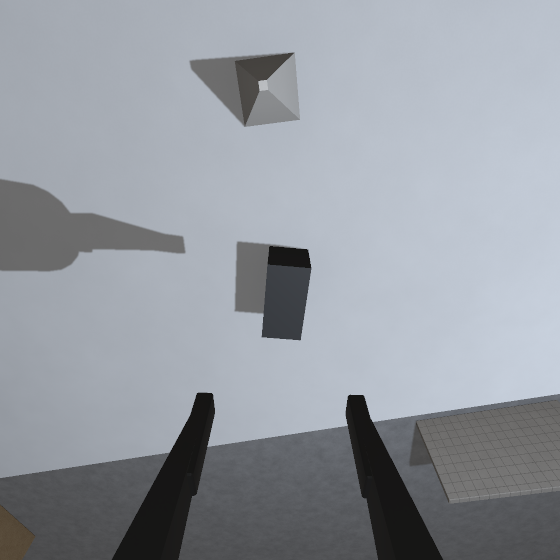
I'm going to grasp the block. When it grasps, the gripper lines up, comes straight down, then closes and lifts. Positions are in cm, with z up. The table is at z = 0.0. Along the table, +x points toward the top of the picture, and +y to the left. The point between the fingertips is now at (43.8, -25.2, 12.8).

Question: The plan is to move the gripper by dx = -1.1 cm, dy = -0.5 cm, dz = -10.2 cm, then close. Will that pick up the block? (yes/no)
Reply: yes

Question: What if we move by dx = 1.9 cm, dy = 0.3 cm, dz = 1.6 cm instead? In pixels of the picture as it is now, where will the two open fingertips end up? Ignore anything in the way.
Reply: (191, 400) and (352, 402)

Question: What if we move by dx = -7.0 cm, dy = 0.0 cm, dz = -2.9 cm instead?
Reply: (235, 450) and (325, 452)
